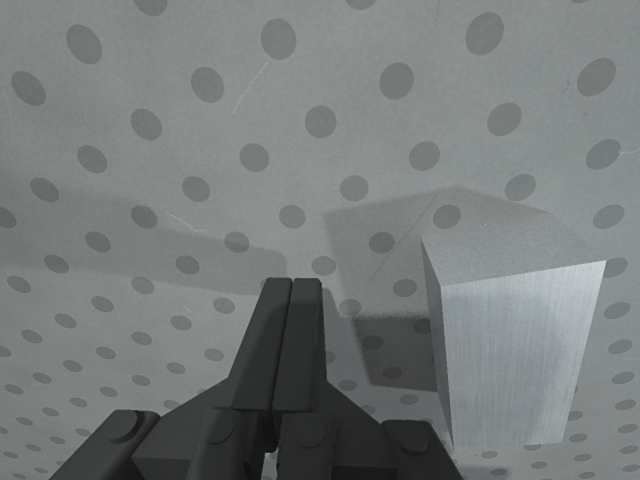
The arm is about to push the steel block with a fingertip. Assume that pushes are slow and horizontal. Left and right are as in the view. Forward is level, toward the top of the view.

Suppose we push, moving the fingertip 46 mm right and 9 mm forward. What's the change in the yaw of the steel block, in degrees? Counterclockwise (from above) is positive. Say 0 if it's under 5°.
-29
